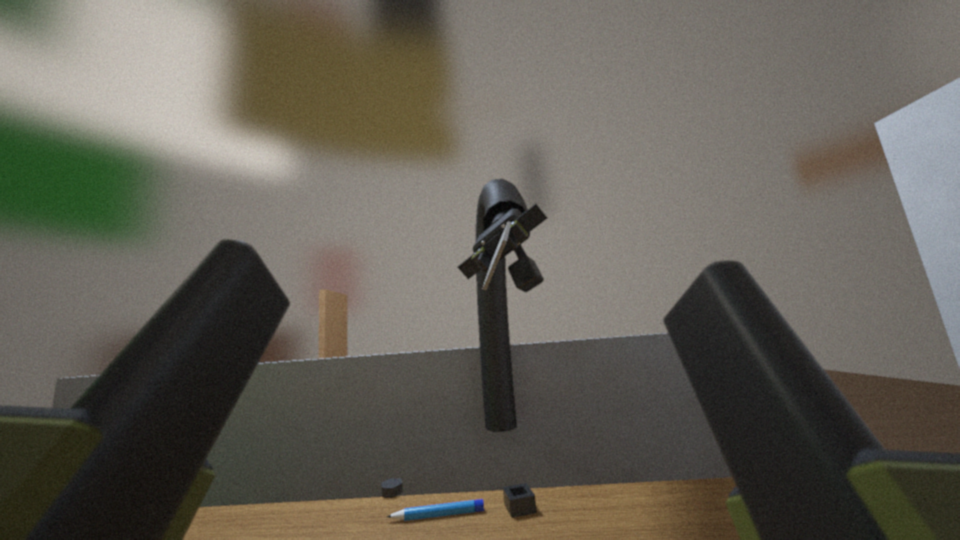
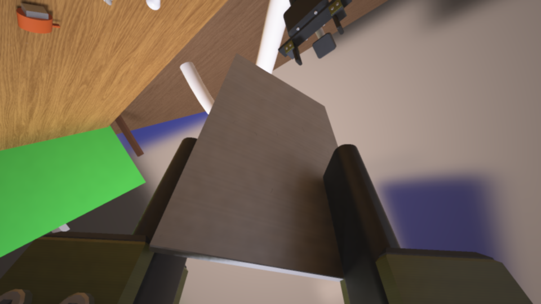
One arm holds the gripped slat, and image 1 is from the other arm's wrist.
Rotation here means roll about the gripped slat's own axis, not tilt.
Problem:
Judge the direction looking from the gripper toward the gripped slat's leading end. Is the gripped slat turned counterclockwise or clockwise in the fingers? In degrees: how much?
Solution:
clockwise, 29°
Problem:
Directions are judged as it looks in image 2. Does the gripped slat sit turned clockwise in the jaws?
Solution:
yes
